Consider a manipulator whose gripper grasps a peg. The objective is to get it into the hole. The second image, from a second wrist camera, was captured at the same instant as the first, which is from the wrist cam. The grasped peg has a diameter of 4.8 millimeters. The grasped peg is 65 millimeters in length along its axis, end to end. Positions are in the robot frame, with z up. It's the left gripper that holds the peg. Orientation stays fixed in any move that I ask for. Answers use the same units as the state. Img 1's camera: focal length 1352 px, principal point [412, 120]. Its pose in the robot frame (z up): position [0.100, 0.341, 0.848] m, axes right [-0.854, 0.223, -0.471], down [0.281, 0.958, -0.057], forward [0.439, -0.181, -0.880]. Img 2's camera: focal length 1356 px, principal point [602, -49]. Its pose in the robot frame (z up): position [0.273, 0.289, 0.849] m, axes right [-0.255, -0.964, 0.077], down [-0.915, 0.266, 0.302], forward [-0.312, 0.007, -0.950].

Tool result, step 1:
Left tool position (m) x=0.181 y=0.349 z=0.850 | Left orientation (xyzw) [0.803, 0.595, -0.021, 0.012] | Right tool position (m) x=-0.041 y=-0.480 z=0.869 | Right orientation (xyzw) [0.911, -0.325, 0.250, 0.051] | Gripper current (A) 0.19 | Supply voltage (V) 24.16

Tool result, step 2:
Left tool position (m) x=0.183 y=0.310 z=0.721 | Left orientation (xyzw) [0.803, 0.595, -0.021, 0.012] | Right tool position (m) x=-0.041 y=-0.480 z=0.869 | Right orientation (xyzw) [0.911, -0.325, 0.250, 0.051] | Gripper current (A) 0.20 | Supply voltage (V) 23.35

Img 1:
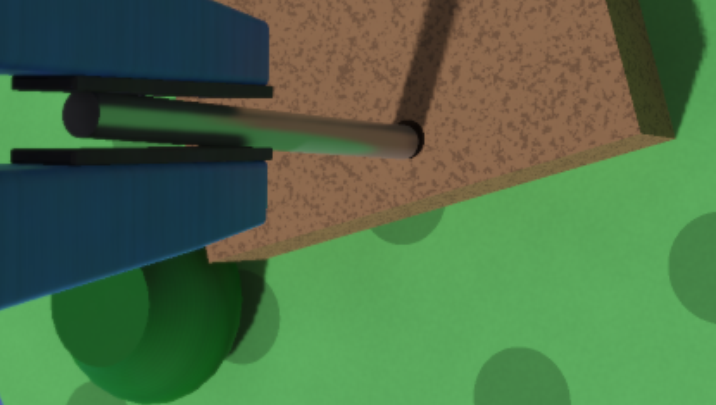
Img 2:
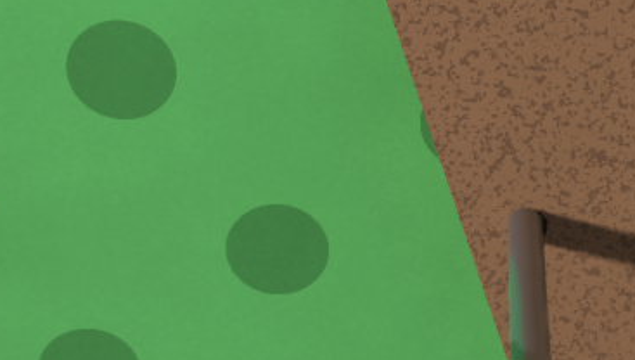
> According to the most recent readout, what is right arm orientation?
[0.911, -0.325, 0.250, 0.051]
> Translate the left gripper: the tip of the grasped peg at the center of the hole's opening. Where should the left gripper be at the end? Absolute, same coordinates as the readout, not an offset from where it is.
x=0.182 y=0.310 z=0.721
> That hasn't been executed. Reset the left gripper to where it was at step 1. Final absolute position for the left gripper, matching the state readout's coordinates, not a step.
x=0.181 y=0.349 z=0.850
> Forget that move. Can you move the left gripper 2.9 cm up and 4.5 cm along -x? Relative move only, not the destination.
x=-0.045 y=0.000 z=0.029
